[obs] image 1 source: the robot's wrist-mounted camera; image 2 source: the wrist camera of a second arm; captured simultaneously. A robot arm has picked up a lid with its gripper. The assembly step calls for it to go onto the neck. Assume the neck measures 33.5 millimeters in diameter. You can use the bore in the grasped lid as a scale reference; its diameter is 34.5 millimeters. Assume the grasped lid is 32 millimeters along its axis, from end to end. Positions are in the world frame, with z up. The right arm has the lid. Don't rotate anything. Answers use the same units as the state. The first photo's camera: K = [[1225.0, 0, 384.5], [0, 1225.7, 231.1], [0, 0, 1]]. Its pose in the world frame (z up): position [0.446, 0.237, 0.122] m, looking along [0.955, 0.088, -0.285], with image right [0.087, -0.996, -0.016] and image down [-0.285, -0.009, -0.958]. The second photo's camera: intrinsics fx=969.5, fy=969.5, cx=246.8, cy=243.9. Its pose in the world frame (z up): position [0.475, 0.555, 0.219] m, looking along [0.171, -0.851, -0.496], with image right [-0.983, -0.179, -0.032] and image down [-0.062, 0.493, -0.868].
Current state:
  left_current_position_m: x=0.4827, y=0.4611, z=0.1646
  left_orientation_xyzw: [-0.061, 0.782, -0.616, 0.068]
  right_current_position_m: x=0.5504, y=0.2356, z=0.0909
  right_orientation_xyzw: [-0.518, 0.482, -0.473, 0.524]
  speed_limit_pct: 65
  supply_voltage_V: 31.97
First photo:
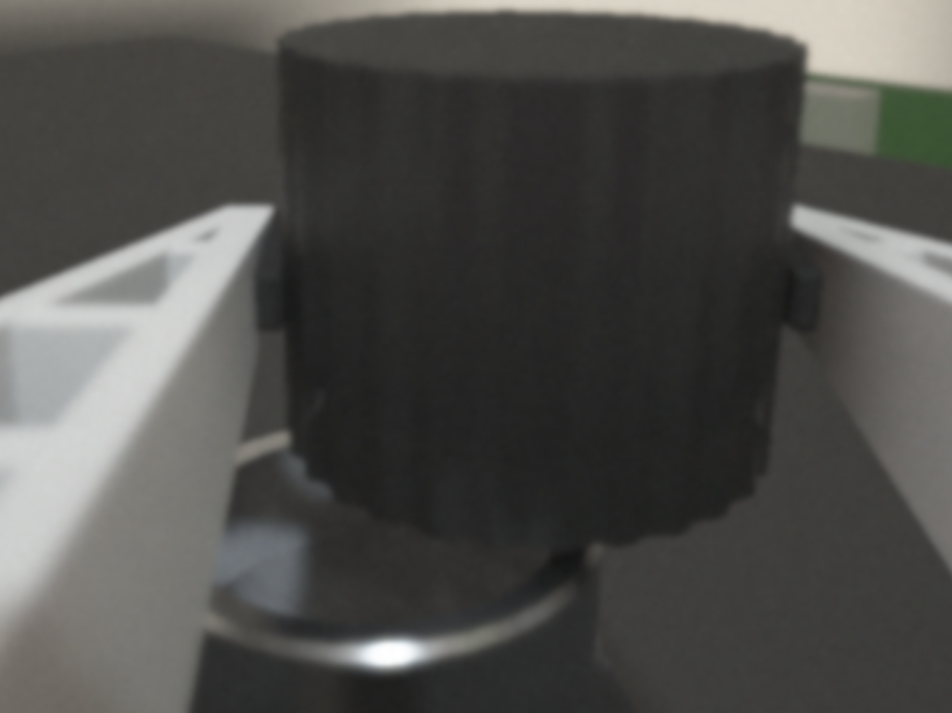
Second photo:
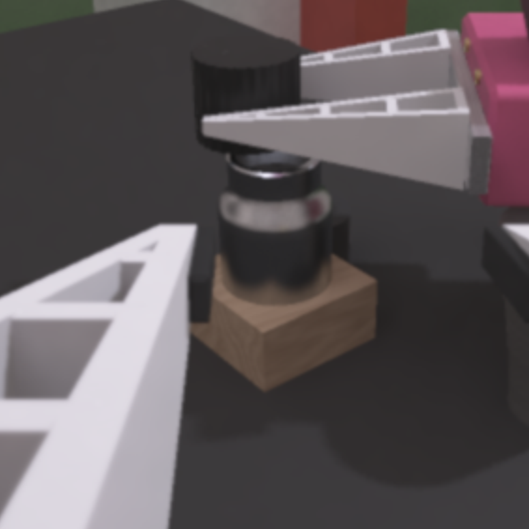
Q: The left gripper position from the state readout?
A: x=0.4827, y=0.4611, z=0.1646
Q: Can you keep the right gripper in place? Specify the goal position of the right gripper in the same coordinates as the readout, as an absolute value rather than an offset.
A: x=0.5504, y=0.2356, z=0.0909
